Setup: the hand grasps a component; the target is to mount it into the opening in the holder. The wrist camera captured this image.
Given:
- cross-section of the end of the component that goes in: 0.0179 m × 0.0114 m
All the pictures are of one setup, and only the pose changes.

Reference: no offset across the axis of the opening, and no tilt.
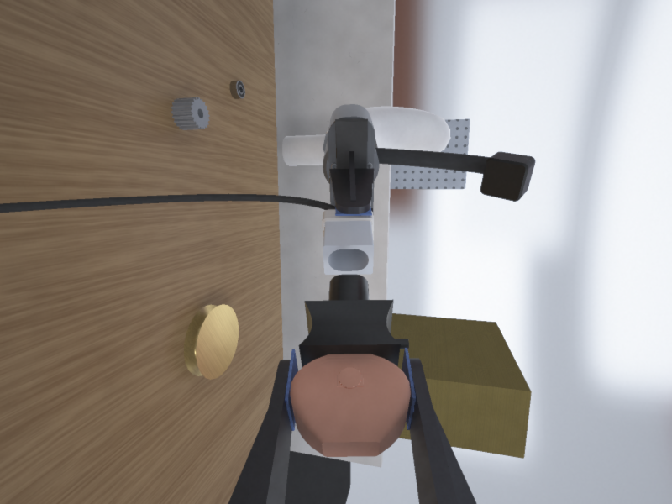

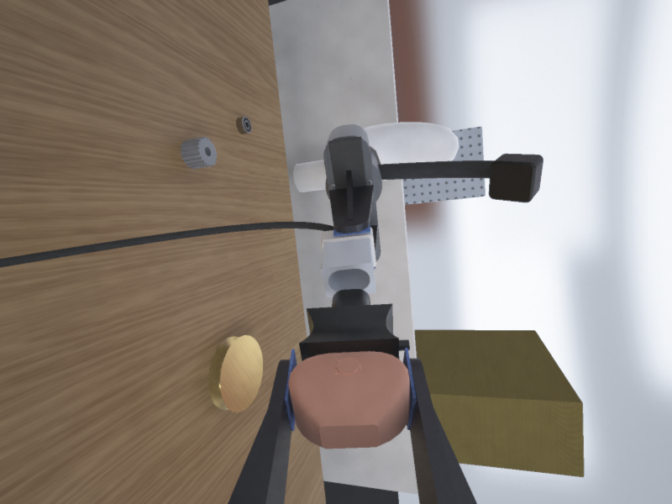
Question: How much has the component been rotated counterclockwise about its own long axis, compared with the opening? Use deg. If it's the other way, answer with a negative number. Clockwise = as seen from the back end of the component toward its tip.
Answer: -3

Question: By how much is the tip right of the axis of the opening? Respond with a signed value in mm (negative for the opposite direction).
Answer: +0.9

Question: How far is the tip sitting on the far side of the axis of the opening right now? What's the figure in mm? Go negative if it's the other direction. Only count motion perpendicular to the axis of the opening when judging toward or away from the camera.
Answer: +5.5

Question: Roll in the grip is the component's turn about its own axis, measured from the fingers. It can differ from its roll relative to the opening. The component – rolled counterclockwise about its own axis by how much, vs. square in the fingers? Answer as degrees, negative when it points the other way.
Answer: +4

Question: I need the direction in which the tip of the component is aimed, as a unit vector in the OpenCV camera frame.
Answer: [0.02, -0.43, 0.90]

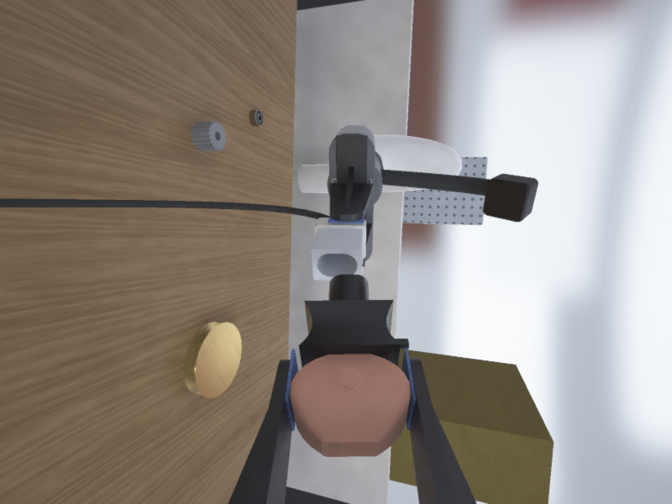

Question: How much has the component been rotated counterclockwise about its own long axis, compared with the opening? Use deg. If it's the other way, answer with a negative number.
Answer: 0

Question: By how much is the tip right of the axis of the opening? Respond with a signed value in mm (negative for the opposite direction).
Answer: +6.6

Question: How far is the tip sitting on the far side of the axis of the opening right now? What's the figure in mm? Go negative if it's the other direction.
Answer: -0.7

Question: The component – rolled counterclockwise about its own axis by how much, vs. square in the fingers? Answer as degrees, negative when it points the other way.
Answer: 0

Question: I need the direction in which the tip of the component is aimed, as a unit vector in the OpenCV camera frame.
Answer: [0.00, -0.61, 0.79]

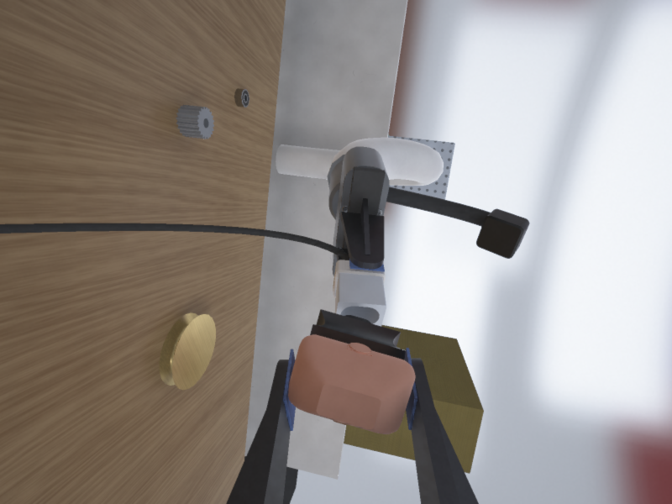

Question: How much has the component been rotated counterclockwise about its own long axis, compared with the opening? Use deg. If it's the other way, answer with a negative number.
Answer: -7

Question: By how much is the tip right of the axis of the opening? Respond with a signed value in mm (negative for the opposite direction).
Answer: -2.5

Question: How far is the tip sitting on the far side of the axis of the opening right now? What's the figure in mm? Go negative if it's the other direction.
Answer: -4.1

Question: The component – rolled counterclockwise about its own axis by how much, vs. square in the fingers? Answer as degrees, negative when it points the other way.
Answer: -16

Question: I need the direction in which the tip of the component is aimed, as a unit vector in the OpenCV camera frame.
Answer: [0.06, -0.10, 0.99]

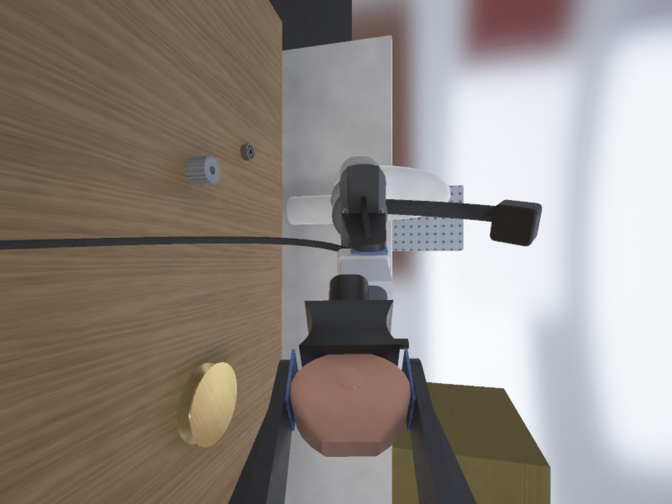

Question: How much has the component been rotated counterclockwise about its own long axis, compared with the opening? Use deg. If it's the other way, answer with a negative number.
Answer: 0

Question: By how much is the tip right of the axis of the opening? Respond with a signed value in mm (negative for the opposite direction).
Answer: -7.7

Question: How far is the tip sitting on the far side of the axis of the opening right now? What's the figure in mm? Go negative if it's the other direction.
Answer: -9.6

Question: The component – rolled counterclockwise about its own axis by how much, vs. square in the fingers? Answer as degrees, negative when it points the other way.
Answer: 0

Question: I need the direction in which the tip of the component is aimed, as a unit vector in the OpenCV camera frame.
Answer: [0.00, -0.61, 0.79]

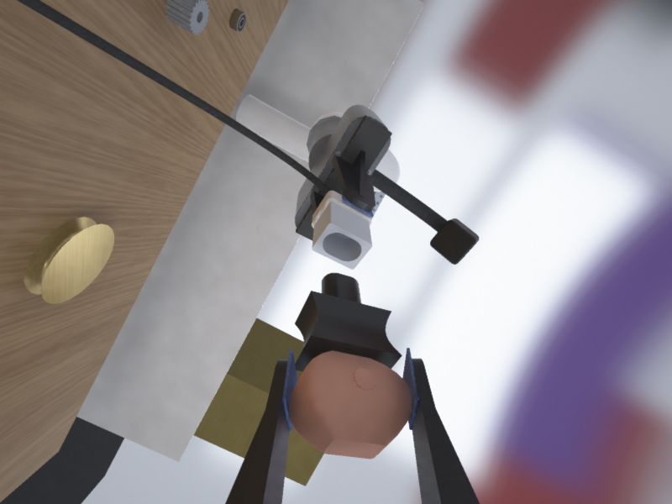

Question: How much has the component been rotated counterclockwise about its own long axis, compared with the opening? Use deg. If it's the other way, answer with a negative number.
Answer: +9

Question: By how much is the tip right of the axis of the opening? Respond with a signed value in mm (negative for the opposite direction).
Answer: -1.2

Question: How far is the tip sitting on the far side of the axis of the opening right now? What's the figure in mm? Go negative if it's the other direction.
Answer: +6.8

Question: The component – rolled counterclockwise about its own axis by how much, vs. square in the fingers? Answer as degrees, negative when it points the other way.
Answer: -24

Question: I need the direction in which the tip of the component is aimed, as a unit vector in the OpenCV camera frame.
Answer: [-0.07, -0.62, 0.78]

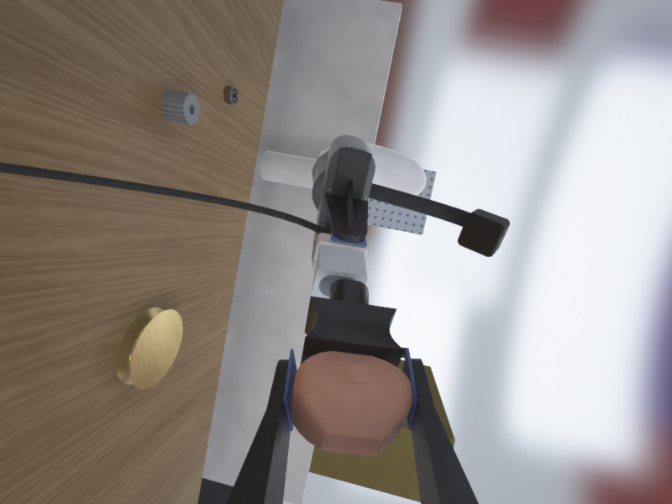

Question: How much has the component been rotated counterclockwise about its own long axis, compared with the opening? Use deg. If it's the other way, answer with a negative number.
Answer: +1

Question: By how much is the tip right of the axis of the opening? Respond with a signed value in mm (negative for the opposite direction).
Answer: +4.8

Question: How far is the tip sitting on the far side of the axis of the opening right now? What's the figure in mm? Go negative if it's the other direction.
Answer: -5.1

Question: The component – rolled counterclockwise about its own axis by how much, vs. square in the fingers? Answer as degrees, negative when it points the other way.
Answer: -12

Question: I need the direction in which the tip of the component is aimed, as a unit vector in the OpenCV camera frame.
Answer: [0.00, -0.55, 0.84]

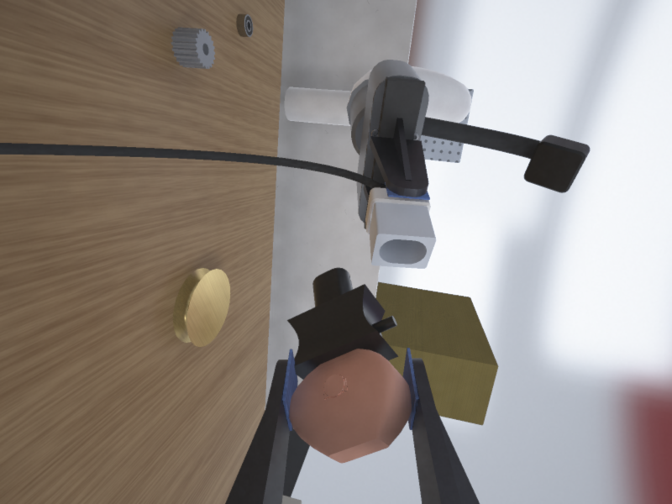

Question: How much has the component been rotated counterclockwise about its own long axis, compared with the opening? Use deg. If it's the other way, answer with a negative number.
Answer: +33

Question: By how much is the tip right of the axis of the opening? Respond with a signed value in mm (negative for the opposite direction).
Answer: -32.3

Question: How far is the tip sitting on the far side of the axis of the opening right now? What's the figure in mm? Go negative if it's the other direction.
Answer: +13.1

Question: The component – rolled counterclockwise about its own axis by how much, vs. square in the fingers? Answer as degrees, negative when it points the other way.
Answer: +27

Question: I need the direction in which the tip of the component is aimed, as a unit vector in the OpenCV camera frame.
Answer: [-0.14, -0.66, 0.74]
